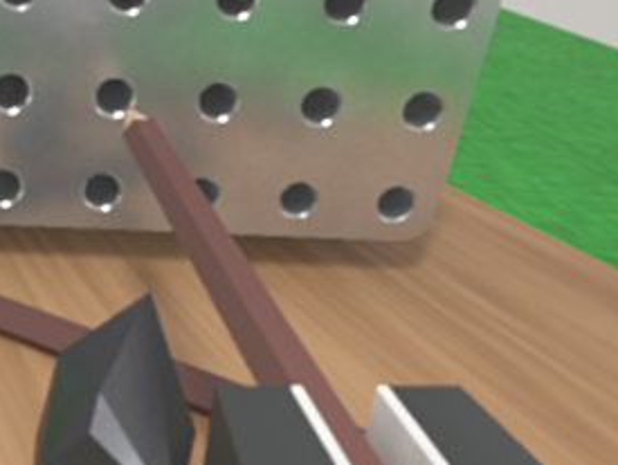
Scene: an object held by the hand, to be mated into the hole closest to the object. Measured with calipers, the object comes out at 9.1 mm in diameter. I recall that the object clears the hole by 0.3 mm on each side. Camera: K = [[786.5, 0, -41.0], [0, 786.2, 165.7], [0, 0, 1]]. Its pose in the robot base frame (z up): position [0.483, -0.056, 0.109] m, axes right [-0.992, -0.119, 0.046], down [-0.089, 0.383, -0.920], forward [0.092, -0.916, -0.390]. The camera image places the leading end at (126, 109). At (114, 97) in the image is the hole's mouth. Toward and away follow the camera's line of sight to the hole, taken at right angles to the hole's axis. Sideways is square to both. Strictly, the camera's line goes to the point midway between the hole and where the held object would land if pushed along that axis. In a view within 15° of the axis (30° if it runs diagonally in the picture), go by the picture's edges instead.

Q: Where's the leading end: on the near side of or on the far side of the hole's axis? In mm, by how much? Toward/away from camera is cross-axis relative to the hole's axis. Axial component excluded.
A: far side, 0.7 mm

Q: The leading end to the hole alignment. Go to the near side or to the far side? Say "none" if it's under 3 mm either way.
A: none

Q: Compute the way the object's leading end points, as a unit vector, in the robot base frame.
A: [0.16, -0.99, 0.05]

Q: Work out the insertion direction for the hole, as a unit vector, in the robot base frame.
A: [0.12, -0.99, 0.00]

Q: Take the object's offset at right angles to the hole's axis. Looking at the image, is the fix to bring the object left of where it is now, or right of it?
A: The fix is to bring it left.

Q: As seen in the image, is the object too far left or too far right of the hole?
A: Too far right

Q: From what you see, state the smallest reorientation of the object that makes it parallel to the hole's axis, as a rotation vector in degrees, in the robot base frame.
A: [3, 0, -2]

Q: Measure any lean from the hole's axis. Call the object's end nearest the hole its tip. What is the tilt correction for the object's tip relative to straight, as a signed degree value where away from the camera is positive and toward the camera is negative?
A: +4°

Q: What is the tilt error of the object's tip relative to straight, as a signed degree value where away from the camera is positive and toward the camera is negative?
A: -4°

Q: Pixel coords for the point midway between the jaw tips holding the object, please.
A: (324, 443)

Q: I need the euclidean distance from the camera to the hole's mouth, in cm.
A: 20.5 cm

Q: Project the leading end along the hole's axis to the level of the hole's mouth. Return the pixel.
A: (119, 97)

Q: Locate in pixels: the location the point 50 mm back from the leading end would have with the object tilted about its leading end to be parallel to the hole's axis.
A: (179, 196)
